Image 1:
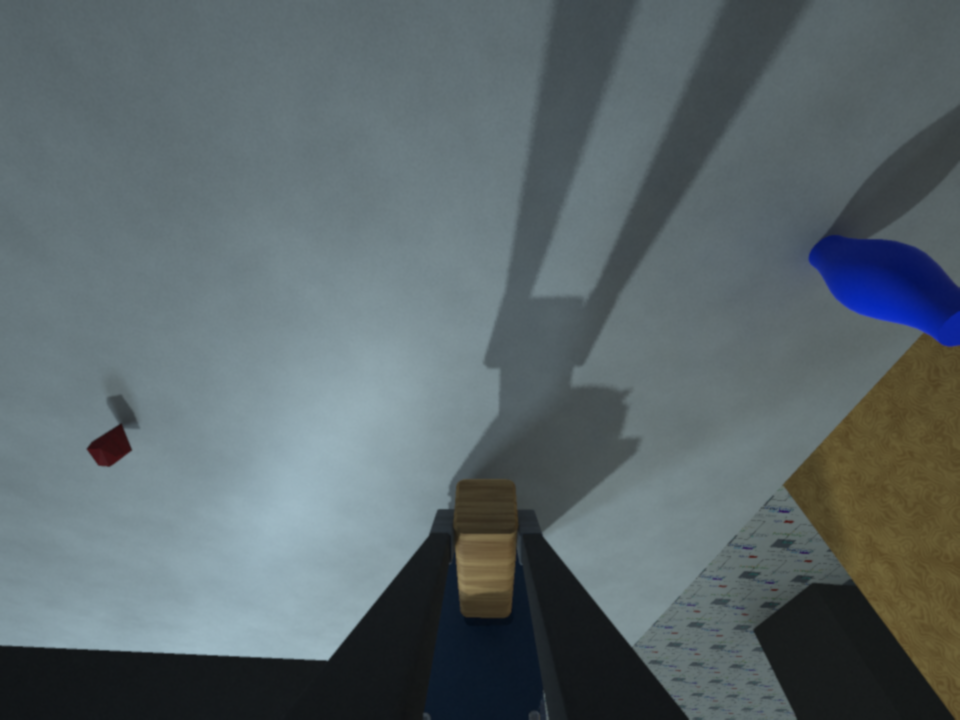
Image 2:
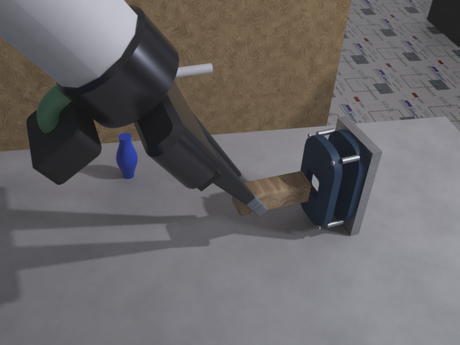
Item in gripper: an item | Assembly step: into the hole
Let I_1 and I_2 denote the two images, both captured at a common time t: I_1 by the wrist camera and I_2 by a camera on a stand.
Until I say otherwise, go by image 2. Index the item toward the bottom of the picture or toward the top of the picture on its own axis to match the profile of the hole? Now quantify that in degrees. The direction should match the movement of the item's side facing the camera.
1° up
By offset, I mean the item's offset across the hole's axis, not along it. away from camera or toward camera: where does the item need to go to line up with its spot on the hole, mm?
away from camera, 1 mm
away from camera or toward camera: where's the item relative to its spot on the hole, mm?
toward camera, 1 mm
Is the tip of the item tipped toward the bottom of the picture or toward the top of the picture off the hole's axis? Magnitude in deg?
1° down
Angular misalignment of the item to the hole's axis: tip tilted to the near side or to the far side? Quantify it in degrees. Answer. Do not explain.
0°
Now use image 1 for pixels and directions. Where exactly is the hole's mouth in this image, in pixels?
(488,598)
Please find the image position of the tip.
(485,591)
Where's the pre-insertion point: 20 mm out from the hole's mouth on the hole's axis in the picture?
(487,577)
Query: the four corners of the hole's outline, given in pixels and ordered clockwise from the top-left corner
(464,575), (510,574), (514,625), (463,626)
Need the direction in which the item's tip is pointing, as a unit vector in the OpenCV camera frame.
[0.01, 0.81, 0.59]
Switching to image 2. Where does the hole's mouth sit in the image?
(311,183)
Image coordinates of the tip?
(304,185)
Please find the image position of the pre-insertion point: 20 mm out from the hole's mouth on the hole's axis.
(292,188)
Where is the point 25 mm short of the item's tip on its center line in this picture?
(279,191)
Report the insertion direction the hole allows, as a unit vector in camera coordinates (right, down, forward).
[0.93, -0.20, 0.32]
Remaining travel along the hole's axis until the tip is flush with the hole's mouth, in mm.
8 mm
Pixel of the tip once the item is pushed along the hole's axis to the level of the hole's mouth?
(312,184)
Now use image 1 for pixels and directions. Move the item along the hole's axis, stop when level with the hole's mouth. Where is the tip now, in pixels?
(486,599)
